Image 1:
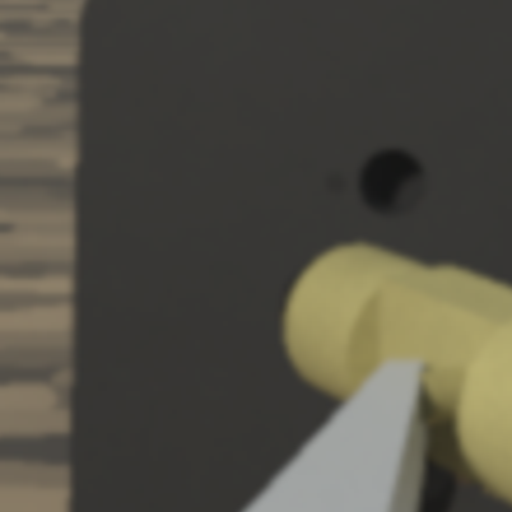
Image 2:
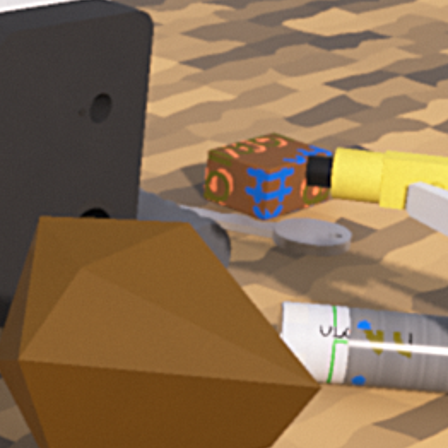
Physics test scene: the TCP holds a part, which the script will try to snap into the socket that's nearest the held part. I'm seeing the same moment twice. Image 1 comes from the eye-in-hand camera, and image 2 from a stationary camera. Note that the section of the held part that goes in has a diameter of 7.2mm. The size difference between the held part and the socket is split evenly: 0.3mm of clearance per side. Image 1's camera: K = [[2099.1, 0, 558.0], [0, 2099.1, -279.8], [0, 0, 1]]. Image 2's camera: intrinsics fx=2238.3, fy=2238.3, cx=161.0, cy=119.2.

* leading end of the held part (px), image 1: [318, 303]
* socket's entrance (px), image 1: [392, 182]
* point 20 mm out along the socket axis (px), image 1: [375, 221]
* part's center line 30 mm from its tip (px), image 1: [500, 386]
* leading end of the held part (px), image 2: [307, 169]
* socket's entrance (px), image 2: [100, 108]
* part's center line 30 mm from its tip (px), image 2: [439, 185]
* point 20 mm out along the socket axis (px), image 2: [159, 129]
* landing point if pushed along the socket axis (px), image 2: [101, 95]
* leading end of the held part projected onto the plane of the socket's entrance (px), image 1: [392, 153]

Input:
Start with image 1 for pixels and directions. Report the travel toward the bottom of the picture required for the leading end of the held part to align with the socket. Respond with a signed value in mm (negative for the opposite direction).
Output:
3.3

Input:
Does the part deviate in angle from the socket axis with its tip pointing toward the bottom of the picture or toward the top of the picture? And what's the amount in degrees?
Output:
down, 1°

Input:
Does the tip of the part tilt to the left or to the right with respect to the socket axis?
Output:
left

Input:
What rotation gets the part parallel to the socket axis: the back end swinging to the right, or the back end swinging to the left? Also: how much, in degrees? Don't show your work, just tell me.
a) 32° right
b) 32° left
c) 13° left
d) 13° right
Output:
b

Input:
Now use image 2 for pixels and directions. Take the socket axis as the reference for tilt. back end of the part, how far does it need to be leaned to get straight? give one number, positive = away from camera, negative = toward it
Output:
-30°

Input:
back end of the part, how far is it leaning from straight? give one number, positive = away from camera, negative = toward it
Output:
+30°
